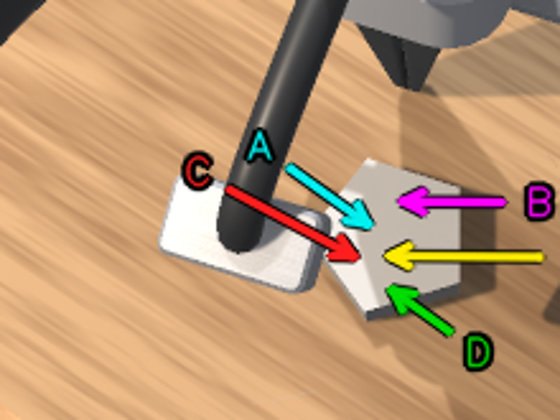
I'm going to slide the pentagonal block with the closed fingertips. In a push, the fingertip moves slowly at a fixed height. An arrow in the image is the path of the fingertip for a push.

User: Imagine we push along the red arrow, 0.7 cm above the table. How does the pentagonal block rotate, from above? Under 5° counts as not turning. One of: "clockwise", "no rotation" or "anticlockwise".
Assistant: anticlockwise
